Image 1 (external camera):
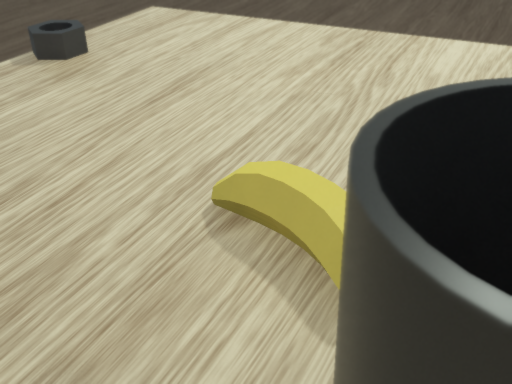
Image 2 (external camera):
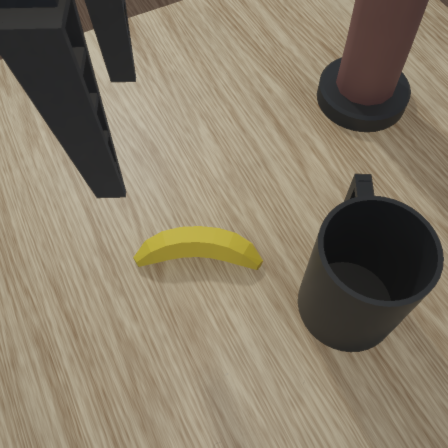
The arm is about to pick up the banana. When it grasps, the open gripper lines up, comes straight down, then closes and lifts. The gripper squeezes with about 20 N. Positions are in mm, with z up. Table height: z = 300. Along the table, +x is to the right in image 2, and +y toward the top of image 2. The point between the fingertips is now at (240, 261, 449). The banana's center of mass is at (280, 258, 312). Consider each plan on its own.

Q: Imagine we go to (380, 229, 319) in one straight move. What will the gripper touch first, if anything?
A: The mug

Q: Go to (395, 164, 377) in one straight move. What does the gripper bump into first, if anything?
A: The mug

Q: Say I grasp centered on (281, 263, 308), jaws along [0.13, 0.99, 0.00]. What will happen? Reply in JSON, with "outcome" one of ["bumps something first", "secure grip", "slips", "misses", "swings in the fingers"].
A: {"outcome": "secure grip"}
